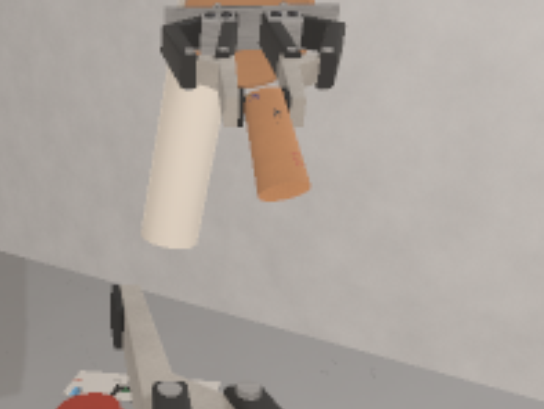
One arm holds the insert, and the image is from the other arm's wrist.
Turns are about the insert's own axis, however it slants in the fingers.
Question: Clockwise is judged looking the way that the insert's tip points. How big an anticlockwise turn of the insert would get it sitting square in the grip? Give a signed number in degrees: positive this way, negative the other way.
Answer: +16
